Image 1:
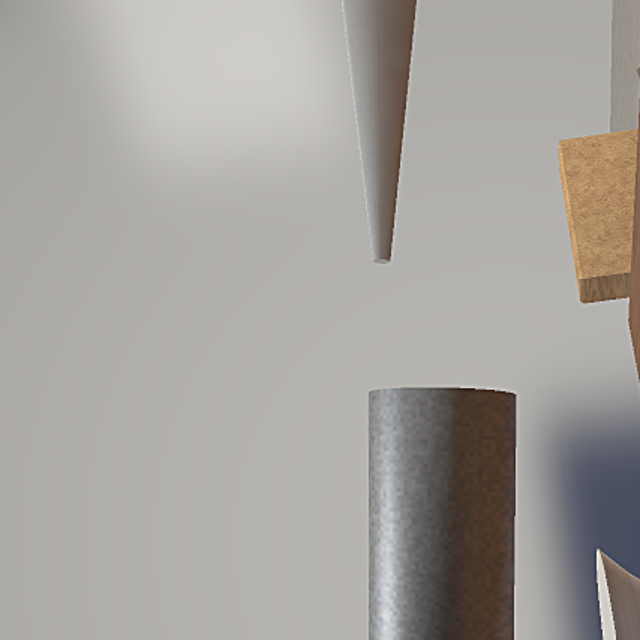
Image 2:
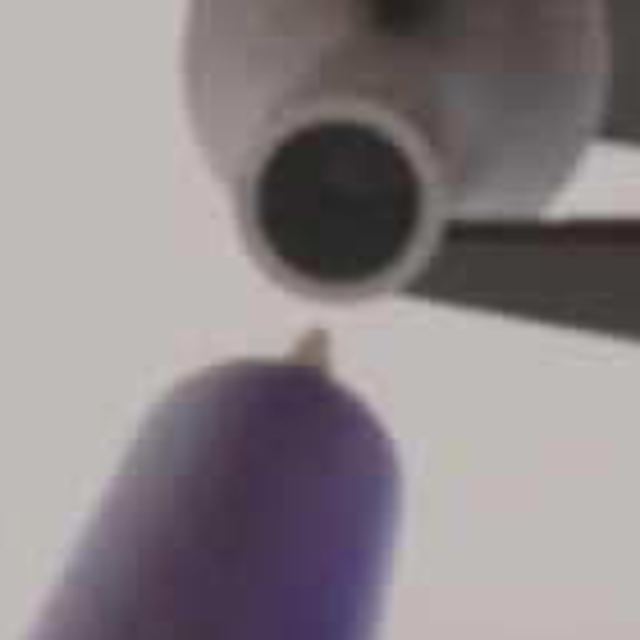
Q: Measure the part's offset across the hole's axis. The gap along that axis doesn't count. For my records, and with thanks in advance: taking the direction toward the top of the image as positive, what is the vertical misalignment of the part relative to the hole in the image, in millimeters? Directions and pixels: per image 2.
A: -5.4 mm
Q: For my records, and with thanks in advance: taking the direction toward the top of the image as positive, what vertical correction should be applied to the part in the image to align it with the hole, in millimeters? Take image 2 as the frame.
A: +5.4 mm
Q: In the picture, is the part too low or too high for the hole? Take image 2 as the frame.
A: It's too low in the picture.
